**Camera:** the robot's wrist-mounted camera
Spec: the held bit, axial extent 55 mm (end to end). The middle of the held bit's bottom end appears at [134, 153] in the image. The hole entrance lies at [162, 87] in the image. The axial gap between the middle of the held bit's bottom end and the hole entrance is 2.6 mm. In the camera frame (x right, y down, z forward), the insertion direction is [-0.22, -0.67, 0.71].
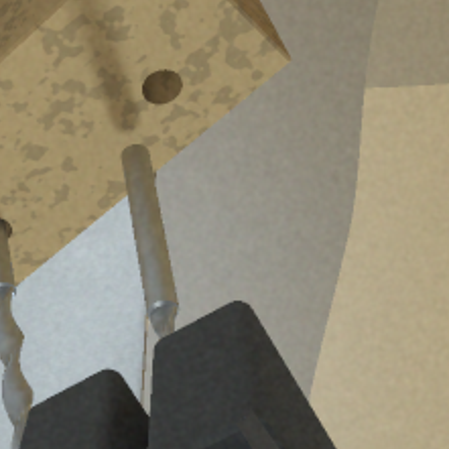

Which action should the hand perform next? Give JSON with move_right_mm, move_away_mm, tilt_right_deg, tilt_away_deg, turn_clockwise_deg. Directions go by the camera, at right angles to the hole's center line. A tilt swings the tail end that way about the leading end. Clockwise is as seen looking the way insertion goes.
{"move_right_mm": 5.5, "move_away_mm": -5.7, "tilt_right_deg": 5, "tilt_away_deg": -2, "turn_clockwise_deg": 0}
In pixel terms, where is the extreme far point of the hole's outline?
[167, 103]
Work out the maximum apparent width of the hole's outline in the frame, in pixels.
42 px
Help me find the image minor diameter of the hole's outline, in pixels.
34 px
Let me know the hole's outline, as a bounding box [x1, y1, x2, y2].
[141, 69, 182, 104]
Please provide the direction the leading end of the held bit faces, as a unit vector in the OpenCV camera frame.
[-0.14, -0.72, 0.68]
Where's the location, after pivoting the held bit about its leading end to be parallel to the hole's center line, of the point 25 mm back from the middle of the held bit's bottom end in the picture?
[183, 303]
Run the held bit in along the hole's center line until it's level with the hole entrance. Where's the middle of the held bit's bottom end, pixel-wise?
[130, 139]
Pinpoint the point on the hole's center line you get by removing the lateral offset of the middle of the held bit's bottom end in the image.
[167, 100]
